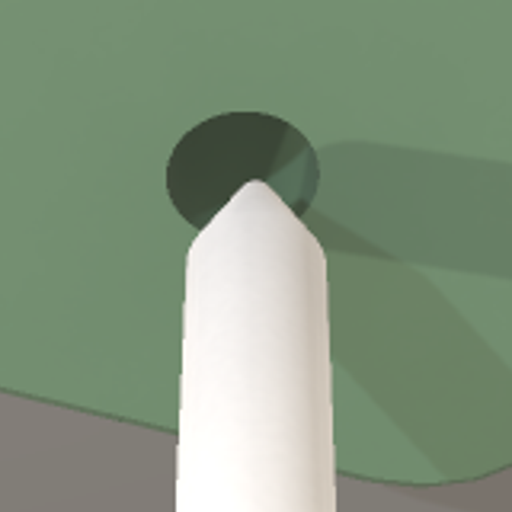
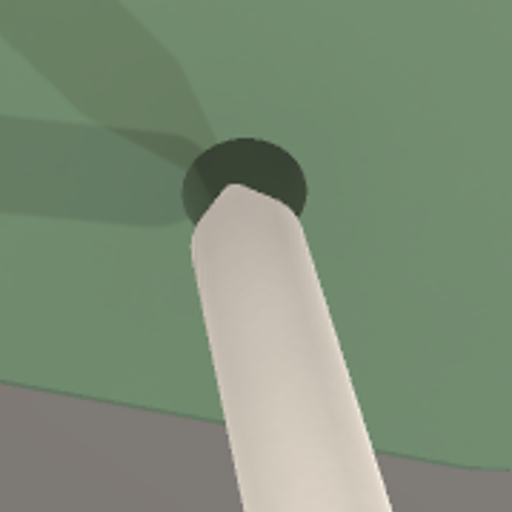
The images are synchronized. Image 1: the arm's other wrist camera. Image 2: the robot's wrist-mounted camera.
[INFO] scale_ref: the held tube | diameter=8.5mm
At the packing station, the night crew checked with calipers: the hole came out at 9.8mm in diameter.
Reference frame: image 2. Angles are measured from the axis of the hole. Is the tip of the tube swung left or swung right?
It's swung left.
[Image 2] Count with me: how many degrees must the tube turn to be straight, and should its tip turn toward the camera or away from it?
4 degrees, toward the camera.
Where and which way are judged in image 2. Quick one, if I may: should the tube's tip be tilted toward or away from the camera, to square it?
Toward
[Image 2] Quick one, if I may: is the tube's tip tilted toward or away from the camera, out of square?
Away
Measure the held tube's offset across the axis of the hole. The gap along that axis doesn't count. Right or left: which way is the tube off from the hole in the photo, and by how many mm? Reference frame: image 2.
Left, 0.8 mm
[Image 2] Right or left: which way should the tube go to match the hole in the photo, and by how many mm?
Right, 0.8 mm
